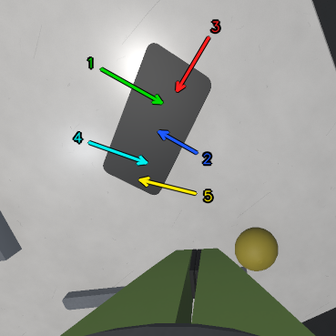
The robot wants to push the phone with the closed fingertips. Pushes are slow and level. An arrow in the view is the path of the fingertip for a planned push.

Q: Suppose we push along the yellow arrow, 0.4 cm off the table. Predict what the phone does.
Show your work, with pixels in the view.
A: The push goes from (195, 193) to (140, 179).
In the view, it goes mostly left.
The center of mass is at (155, 128).
The push's line passes below the center of mass.
Pushing left, below the center of mass, turns it clockwise.
Answer: It slides, and turns clockwise by about 25° (seen from above).
